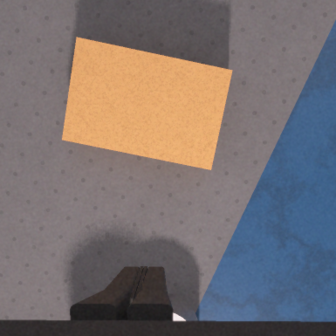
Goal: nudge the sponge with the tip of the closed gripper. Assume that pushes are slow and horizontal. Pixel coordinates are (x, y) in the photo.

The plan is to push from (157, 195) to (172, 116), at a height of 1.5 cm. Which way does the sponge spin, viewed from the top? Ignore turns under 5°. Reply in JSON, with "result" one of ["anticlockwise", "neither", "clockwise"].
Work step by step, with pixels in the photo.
In the photo, it goes mostly up.
The center of mass is at (148, 106).
The push's line passes right of the center of mass.
Pushing up, right of the center of mass, turns it counterclockwise.
Answer: {"result": "anticlockwise"}
